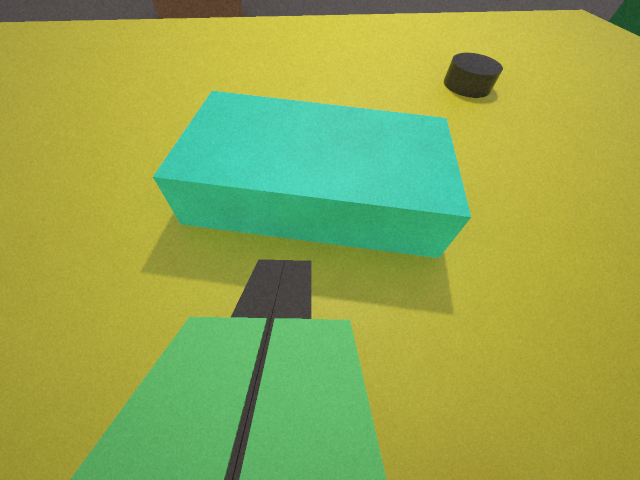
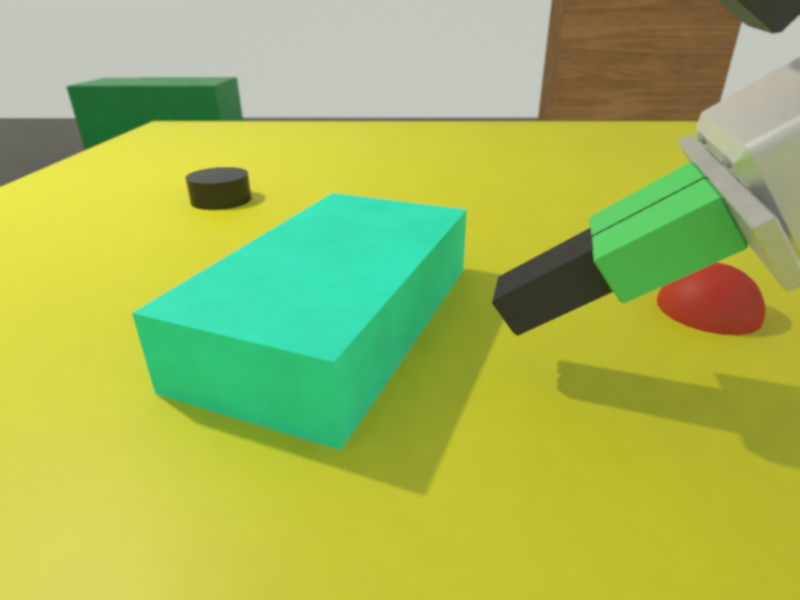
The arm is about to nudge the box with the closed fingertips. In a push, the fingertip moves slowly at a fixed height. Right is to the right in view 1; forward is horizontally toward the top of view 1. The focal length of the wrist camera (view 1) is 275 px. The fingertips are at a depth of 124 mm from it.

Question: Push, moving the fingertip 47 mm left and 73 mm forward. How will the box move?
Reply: It slides, and turns clockwise by about 20° (seen from above).

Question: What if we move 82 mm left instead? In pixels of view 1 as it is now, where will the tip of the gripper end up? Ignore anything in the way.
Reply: (96, 274)

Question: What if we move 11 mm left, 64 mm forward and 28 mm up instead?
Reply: (269, 136)

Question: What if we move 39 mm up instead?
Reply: (280, 225)

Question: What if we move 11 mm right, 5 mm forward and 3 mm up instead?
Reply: (309, 265)
